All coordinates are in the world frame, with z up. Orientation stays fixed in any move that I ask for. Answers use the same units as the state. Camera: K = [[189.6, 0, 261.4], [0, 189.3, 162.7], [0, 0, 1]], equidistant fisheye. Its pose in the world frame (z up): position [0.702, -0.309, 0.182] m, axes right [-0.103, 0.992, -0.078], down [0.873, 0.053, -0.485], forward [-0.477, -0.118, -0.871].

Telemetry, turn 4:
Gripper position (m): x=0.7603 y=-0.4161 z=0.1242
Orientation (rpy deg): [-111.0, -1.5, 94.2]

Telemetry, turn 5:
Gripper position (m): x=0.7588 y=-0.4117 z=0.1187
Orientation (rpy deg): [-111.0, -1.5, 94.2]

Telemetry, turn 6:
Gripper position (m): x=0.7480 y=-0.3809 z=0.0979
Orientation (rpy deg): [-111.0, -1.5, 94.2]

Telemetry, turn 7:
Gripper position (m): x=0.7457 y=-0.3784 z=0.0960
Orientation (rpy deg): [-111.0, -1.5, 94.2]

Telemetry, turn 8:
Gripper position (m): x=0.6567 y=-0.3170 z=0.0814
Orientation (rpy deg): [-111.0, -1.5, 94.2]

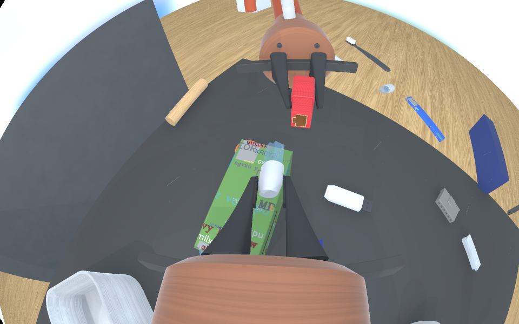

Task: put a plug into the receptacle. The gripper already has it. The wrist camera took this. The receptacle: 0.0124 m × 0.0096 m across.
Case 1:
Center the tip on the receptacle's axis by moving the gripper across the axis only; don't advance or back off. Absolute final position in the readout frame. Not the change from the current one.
x=0.6579 y=-0.3024 z=0.0810
